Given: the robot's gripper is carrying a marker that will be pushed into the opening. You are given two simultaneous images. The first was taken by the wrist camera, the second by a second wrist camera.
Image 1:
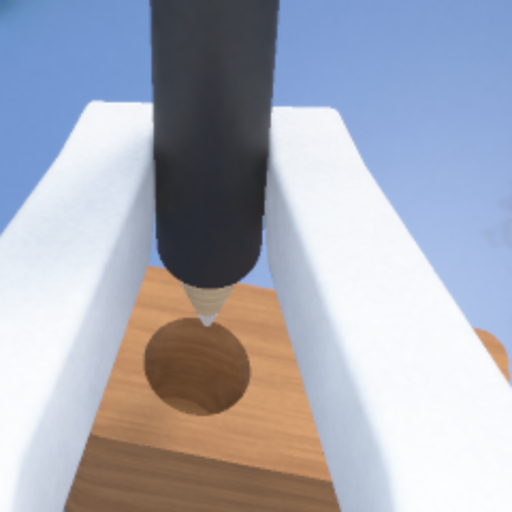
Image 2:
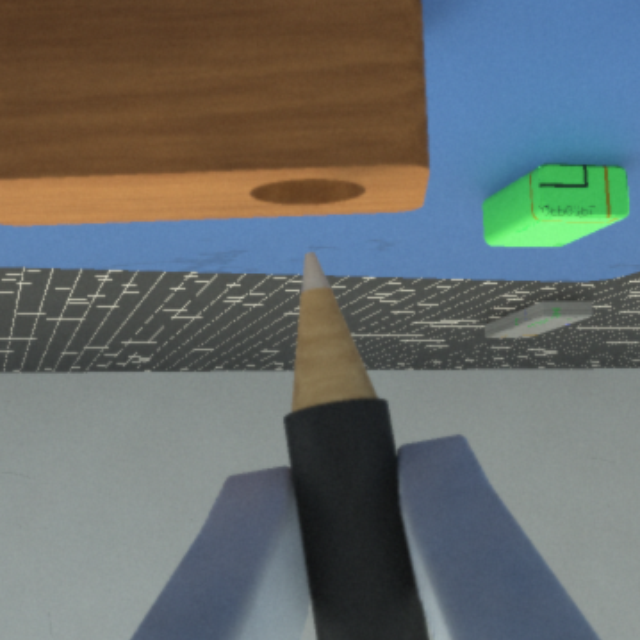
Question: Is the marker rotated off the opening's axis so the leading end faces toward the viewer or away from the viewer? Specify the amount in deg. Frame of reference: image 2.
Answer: 6.4 degrees away
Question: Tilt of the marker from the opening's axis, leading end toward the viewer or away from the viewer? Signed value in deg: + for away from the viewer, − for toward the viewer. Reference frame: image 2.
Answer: 6.4
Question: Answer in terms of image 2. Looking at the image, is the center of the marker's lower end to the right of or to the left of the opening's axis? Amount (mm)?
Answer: 0.1 mm right
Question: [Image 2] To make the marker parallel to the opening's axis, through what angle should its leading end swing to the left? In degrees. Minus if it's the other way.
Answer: -7.3
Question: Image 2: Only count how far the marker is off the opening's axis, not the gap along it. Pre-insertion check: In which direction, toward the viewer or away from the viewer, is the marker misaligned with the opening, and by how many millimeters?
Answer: Away from the viewer, 2.1 mm
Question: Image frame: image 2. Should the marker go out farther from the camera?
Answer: No
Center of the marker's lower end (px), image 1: (207, 321)
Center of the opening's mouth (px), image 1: (197, 365)
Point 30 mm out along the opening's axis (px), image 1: (229, 244)
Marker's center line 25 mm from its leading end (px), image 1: (209, 230)
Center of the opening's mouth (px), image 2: (307, 192)
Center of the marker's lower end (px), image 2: (309, 253)
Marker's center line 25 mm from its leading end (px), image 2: (338, 429)
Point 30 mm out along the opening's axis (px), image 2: (314, 408)
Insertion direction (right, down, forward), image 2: [-0.03, -0.98, 0.20]
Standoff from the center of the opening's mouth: 8.4 mm
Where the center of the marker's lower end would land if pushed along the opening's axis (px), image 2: (308, 195)
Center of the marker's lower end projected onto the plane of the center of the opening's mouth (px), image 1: (198, 353)
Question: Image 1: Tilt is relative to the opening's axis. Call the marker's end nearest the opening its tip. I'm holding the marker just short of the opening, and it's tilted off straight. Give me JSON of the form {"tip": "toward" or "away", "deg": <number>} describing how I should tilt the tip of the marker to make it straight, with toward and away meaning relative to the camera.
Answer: {"tip": "toward", "deg": 7.1}
